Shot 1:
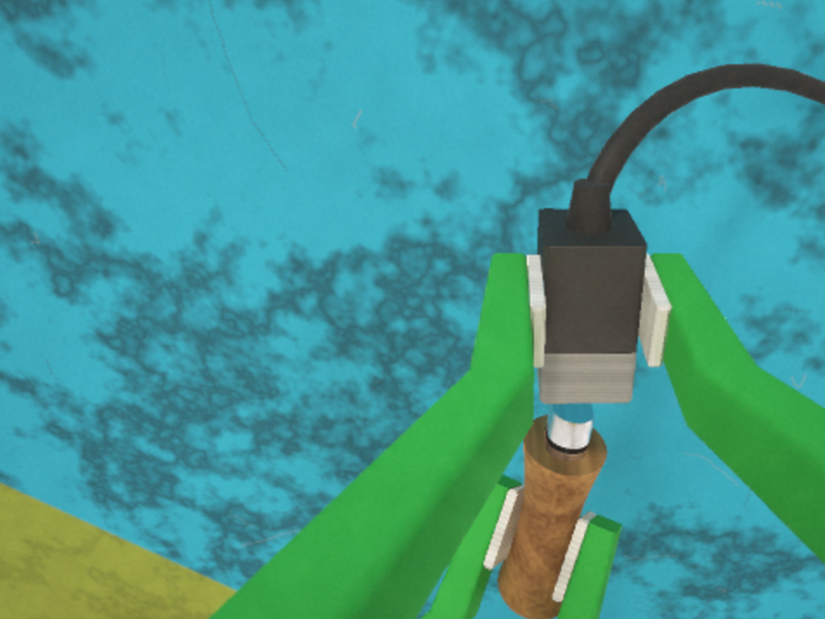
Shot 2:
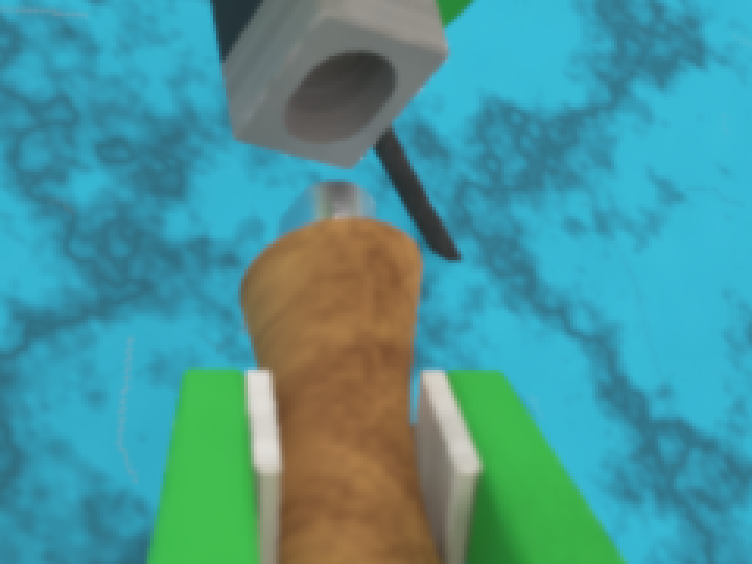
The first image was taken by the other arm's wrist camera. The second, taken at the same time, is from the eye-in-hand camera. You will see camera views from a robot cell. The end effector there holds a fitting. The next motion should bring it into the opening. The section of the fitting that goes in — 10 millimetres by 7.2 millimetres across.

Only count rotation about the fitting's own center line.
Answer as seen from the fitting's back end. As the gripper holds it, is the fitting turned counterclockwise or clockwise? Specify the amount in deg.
clockwise, 25.6°
